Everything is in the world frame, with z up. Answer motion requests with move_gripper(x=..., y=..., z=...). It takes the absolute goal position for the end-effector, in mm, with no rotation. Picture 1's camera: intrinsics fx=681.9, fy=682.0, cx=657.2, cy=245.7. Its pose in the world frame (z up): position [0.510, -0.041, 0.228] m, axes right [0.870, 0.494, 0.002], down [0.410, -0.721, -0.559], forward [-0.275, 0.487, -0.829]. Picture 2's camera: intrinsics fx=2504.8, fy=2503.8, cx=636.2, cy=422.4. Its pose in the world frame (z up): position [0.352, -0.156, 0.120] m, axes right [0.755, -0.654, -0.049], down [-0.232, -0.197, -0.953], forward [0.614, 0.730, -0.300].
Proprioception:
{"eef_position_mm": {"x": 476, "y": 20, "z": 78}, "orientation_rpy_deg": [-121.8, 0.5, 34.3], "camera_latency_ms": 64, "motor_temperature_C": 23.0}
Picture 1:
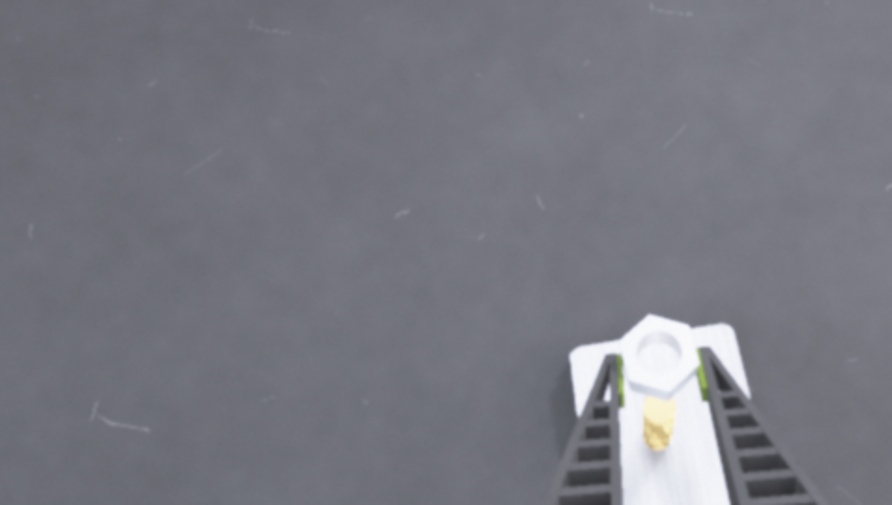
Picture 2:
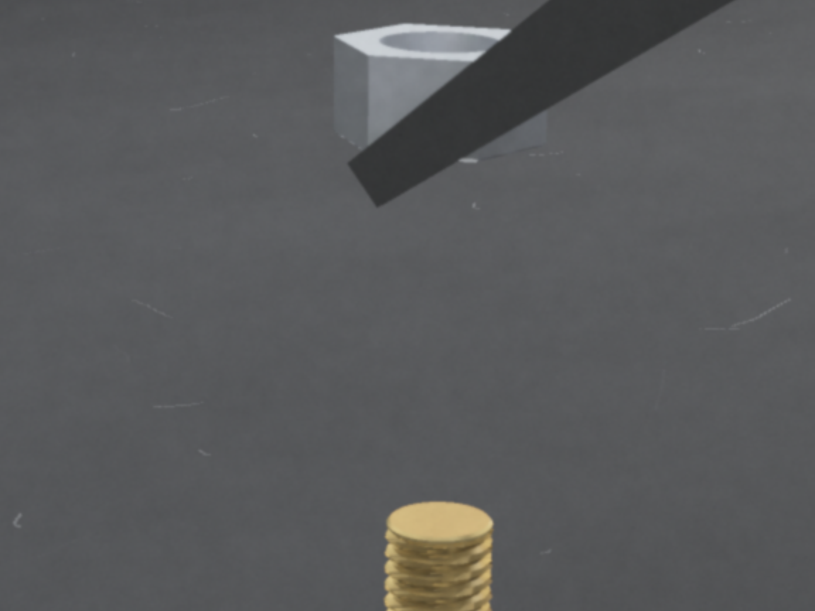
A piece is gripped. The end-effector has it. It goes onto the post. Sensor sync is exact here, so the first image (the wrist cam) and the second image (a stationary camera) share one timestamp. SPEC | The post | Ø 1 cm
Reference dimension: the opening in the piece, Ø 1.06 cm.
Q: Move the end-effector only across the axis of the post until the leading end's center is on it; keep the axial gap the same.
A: move_gripper(x=477, y=20, z=78)
